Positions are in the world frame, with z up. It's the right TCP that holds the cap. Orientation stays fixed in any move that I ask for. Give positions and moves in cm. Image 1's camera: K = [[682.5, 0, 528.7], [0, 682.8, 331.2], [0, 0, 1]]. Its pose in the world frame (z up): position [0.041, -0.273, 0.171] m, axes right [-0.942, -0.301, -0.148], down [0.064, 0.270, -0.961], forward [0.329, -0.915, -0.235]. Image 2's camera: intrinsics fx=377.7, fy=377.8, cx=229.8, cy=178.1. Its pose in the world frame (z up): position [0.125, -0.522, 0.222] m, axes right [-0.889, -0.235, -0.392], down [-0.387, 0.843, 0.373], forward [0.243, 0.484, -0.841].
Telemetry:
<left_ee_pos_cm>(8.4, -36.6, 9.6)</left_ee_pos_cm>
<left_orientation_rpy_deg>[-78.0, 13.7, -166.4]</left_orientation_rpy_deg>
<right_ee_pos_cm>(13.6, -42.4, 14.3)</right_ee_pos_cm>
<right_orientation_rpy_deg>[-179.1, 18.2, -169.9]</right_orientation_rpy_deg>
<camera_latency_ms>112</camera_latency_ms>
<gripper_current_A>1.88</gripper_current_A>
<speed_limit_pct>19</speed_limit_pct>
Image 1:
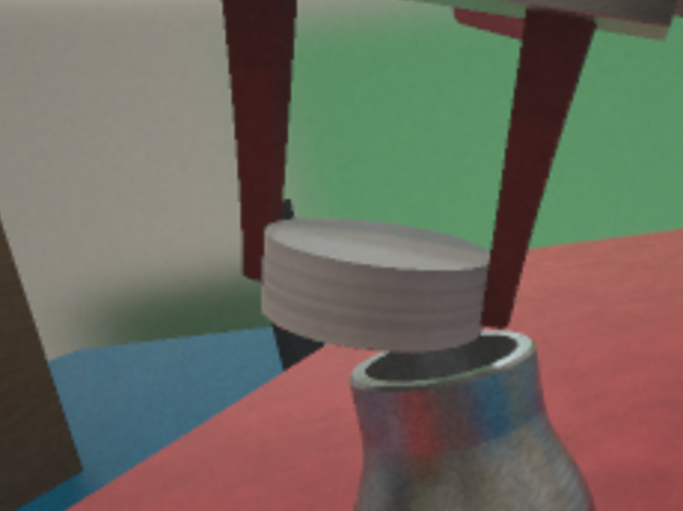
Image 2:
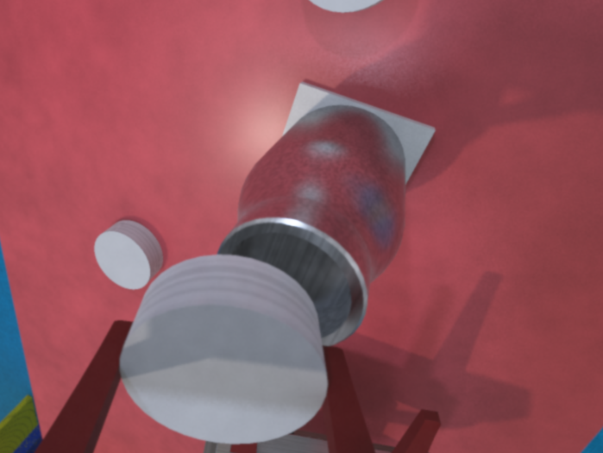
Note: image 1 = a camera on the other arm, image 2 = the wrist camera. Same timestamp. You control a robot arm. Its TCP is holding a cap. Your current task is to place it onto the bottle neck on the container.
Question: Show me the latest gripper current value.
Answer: 1.88 A
